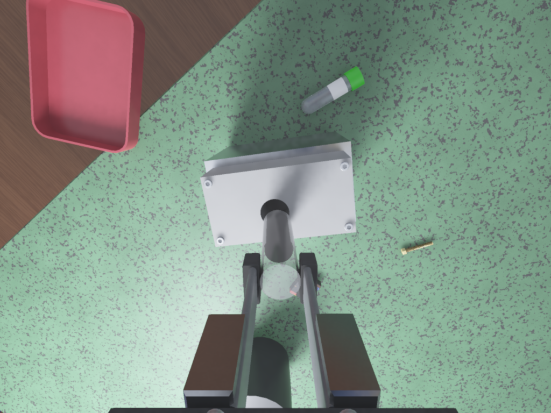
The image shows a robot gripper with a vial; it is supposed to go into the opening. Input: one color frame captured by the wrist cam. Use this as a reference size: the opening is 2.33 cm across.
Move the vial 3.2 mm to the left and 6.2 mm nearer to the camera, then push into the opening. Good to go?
Not yet. Tilt the vial's tail end 4° to the left, pivoting on its tip. Then make that move, and guide it straight in.
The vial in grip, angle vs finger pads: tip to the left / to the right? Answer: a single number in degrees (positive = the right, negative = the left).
-1
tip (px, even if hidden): [277, 222]
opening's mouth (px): [274, 213]
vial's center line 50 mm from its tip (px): [278, 252]
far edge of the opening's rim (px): [272, 226]
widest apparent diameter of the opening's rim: 29 px
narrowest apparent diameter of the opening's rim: 27 px
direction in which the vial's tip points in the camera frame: [-0.01, -0.34, 0.94]
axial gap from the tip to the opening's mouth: 4.0 mm
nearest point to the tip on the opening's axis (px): [274, 214]
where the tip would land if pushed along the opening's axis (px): [277, 220]
